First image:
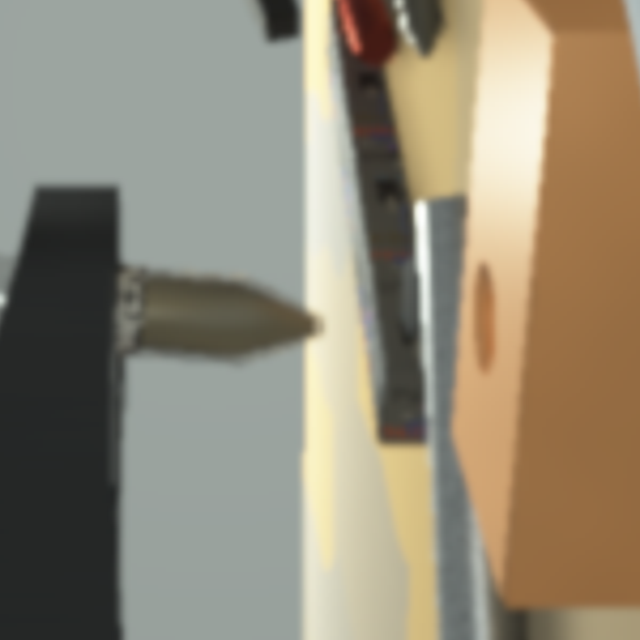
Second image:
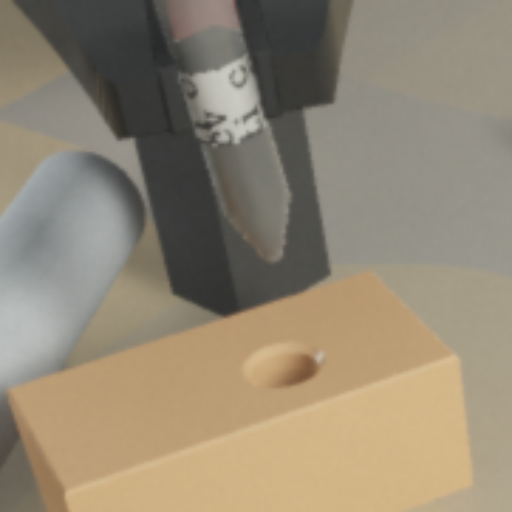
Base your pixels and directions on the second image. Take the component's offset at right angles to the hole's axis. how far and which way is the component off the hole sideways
1.5 mm right
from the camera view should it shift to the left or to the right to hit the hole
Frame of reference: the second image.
to the left
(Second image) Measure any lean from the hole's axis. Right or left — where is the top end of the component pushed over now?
It is pushed over to the left.
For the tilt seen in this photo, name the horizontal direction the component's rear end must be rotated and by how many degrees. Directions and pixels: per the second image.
Right, 6°
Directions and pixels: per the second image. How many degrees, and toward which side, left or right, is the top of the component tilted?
6 degrees, left
